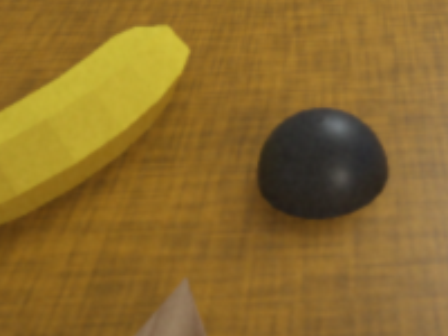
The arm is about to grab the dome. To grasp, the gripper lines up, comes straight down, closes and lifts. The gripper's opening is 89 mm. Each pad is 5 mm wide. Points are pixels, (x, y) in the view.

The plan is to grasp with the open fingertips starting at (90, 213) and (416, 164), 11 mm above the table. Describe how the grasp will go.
A finger catches its edge, and pushes it aside.
